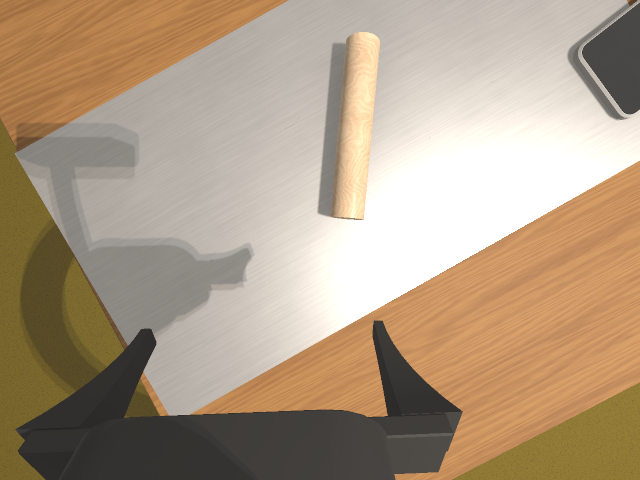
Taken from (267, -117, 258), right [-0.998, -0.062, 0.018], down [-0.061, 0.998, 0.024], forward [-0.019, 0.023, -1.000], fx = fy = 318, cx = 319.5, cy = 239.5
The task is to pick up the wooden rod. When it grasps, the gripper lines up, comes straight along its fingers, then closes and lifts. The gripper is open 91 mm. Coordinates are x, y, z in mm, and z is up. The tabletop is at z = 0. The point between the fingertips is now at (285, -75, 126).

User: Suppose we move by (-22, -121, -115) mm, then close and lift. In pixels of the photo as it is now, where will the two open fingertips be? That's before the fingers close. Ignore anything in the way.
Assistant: (266, 132) and (384, 129)

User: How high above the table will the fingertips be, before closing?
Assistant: 11 mm

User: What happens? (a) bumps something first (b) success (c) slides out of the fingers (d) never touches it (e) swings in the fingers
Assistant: b

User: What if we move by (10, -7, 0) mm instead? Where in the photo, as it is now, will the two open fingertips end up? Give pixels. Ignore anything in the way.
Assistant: (129, 316) and (349, 309)

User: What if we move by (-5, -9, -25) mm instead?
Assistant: (189, 301) and (373, 295)

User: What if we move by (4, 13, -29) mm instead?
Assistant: (173, 341) and (353, 335)

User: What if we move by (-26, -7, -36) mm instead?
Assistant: (238, 303) and (409, 297)
